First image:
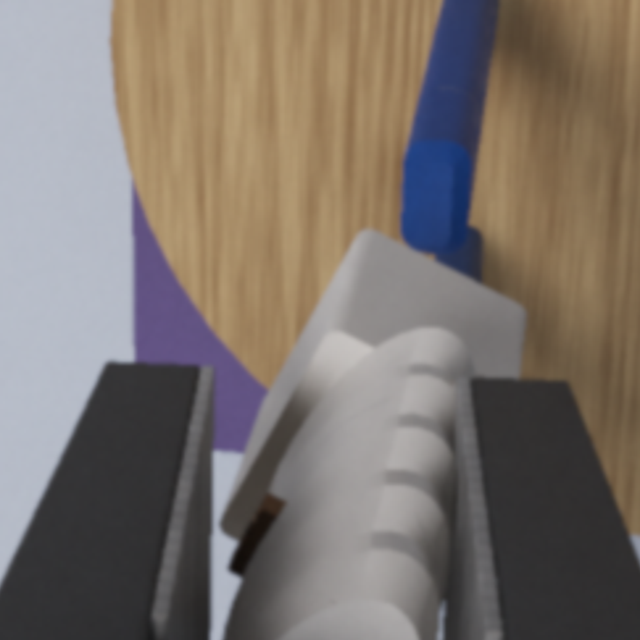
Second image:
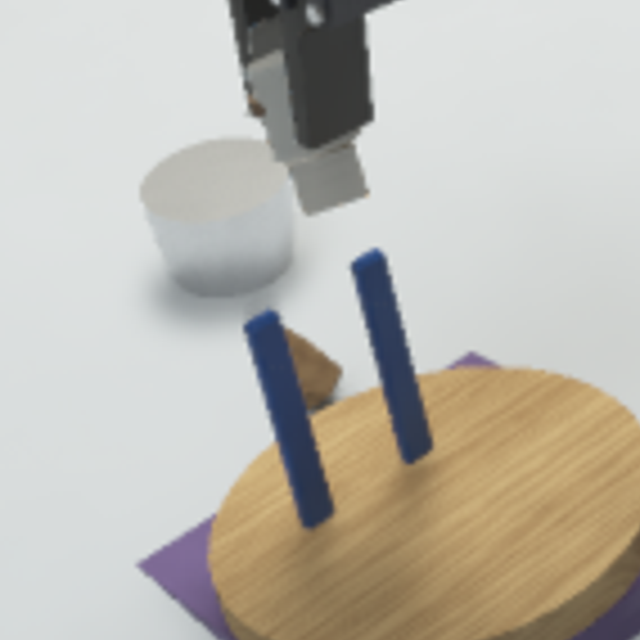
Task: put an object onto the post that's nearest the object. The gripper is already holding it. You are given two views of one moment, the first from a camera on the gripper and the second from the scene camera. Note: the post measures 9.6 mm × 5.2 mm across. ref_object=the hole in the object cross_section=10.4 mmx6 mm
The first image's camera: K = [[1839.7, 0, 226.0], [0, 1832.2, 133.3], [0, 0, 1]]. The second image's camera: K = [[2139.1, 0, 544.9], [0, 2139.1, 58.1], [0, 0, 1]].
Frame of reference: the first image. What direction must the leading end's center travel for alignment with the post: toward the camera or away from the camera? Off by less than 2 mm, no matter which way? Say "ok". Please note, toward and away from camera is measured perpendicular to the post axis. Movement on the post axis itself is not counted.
toward
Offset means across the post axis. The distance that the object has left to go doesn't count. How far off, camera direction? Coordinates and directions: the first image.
4.2 mm too far from the camera.
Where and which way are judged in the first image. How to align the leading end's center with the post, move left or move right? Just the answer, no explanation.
right
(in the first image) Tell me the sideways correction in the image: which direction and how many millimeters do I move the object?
Right, 0.9 mm
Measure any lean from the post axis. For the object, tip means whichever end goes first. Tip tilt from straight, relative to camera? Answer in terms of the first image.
2° toward the camera.
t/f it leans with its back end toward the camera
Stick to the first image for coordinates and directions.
false
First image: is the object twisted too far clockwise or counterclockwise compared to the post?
clockwise
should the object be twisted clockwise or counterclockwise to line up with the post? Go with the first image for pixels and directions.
counterclockwise
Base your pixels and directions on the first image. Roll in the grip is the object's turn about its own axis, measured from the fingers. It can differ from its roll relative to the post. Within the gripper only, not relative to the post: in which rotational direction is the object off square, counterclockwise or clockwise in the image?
Clockwise
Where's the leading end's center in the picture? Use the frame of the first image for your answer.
[390, 360]
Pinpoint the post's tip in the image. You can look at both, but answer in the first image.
[434, 204]
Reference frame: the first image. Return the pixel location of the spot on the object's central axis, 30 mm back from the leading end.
[324, 630]
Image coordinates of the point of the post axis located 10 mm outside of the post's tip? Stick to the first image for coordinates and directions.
[424, 256]
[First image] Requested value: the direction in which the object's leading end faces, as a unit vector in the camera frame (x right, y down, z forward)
[0.20, -0.37, 0.91]
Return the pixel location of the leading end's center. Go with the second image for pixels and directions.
[333, 196]
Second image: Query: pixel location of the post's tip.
[366, 255]
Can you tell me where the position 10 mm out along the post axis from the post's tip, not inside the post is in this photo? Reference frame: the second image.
[357, 221]
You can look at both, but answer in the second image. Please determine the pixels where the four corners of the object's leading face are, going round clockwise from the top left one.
[296, 197], [360, 175], [370, 196], [305, 218]
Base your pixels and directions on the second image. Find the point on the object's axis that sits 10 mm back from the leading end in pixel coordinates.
[322, 162]
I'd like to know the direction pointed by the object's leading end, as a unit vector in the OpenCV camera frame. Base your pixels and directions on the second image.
[0.22, 0.88, 0.43]
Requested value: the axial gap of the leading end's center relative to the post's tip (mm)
18.8 mm
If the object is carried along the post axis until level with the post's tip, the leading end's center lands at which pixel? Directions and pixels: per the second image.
[350, 260]
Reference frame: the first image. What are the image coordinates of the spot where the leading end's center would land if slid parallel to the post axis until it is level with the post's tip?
[413, 250]
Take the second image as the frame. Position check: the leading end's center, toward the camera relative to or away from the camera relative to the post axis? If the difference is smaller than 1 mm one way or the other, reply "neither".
neither
